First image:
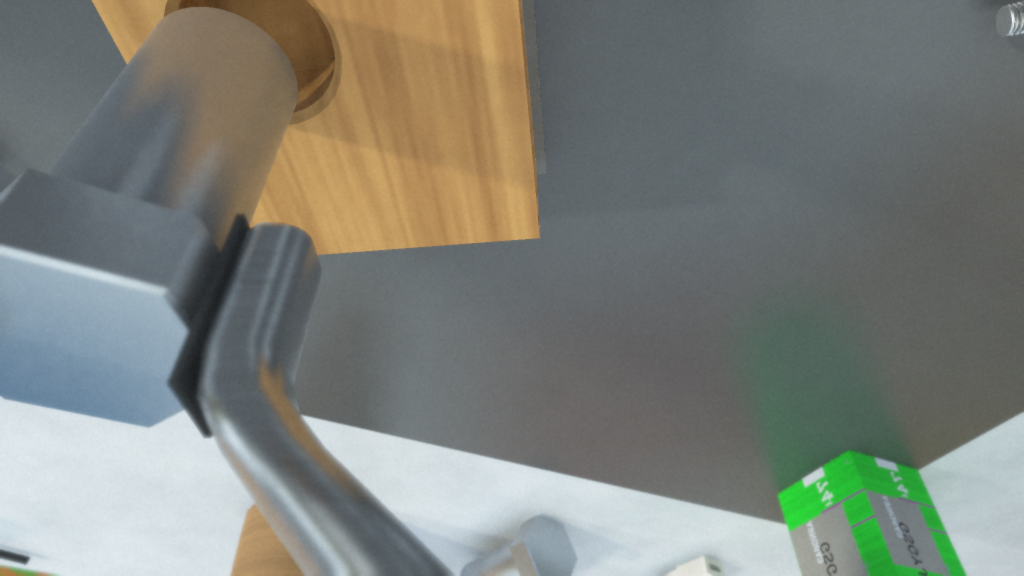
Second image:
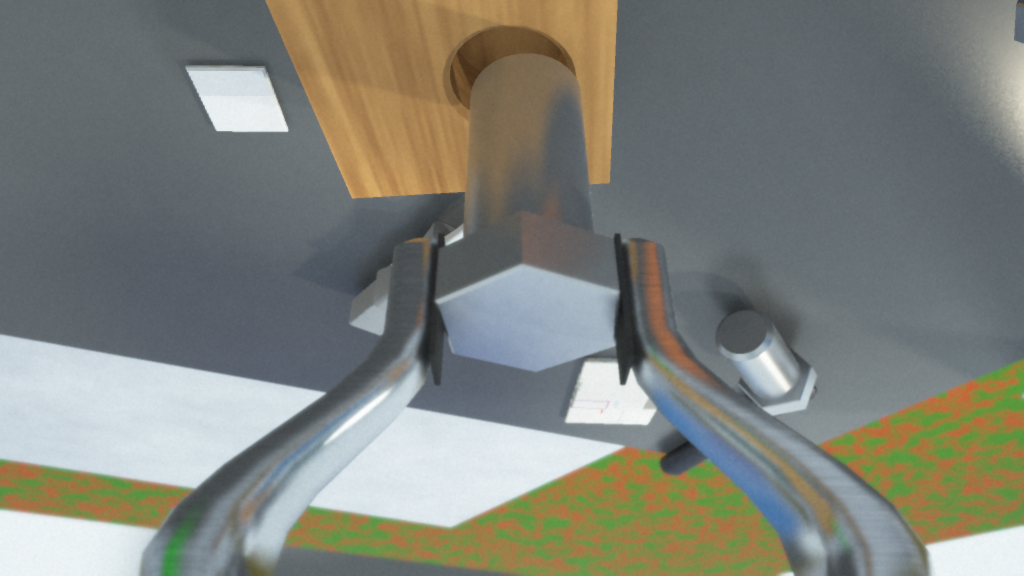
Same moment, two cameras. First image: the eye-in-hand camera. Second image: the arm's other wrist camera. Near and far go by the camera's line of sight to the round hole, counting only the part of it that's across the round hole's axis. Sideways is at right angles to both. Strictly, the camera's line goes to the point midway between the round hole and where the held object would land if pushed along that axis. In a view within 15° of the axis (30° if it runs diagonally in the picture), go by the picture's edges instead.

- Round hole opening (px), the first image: (255, 52)
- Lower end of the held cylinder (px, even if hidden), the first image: (228, 70)
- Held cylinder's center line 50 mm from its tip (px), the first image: (97, 311)
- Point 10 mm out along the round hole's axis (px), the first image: (237, 83)
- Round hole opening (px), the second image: (509, 83)
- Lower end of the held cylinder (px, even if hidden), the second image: (525, 94)
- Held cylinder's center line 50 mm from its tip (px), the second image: (529, 297)
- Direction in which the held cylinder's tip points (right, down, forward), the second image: [0.00, -0.82, 0.57]
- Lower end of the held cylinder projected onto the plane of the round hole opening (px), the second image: (525, 80)
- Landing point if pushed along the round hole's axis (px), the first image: (235, 56)
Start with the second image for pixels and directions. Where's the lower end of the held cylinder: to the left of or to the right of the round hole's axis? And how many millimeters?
Right, 3.4 mm
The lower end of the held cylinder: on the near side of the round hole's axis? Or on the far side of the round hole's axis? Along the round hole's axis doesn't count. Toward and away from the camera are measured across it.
Near side
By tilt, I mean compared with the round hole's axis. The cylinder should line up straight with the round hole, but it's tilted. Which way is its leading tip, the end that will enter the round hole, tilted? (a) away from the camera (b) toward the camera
a
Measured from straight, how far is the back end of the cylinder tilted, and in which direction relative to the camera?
1.5°, toward the camera
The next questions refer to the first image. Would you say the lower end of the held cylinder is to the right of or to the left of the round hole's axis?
Left
